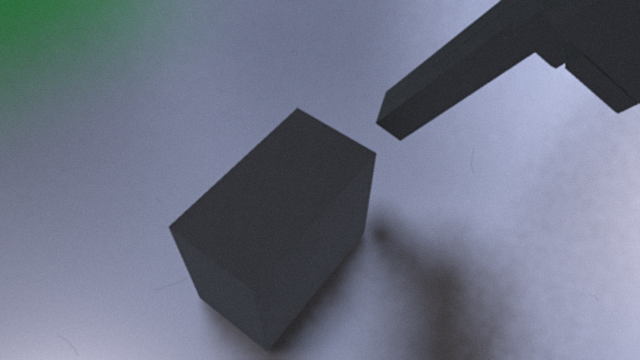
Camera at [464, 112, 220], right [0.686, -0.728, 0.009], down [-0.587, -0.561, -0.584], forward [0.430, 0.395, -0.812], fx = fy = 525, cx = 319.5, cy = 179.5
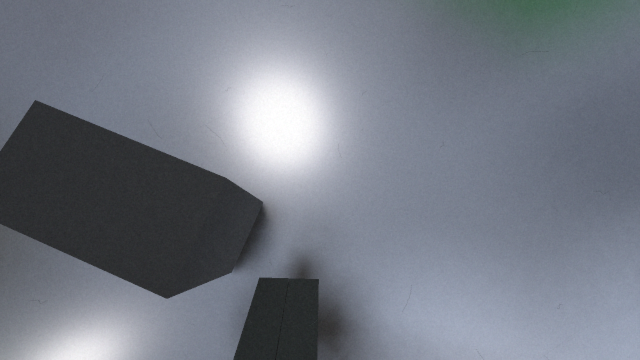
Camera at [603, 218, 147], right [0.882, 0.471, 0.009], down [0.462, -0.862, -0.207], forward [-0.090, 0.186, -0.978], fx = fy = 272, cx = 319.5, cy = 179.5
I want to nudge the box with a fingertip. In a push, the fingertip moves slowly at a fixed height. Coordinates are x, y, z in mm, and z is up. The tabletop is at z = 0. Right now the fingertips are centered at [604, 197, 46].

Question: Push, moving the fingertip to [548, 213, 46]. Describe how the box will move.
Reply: It slides, and turns counterclockwise by about 20° (seen from above).

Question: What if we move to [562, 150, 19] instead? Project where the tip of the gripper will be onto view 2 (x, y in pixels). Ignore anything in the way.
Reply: [156, 335]

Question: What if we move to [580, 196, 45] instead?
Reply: [229, 262]
